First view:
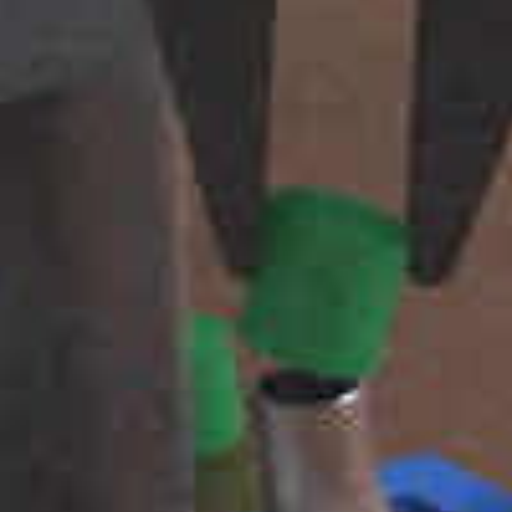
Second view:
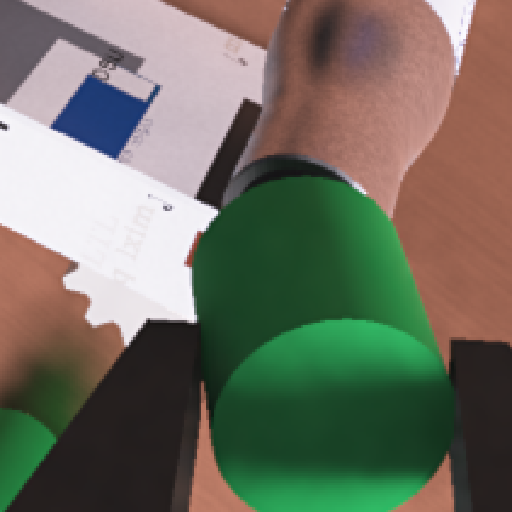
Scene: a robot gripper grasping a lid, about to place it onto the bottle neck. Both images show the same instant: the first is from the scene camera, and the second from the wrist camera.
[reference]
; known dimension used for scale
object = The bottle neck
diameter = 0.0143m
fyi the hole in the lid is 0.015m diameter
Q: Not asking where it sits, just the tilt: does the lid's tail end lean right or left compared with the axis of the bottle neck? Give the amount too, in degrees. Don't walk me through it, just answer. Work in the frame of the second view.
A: Right, 21°
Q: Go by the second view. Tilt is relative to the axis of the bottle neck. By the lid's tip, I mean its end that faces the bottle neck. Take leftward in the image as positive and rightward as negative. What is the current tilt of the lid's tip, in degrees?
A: 21°
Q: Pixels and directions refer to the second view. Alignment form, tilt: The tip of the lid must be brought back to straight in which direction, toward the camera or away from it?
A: The tip must be brought back 7° toward the camera.
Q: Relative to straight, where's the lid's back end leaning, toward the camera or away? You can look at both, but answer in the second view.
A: It's leaning toward the camera.
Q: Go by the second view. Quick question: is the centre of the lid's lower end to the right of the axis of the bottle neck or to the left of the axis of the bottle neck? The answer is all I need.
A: Right
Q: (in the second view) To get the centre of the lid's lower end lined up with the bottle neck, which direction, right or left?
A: Left
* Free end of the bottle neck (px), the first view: (305, 384)
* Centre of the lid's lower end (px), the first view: (306, 347)
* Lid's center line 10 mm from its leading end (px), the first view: (326, 272)
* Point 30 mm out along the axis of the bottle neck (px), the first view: (270, 153)
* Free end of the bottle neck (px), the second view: (299, 229)
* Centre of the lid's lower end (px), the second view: (296, 268)
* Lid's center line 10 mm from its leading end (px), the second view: (317, 353)
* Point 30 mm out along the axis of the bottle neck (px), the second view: (199, 501)
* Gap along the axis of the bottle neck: 4.9 mm
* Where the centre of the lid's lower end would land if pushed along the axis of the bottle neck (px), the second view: (309, 232)
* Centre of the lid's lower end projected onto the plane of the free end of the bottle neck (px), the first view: (312, 383)
